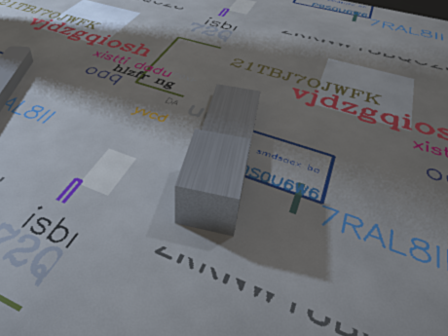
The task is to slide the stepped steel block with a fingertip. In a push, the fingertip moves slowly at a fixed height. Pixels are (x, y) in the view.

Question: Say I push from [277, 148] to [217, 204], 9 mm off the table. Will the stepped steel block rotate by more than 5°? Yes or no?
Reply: Yes
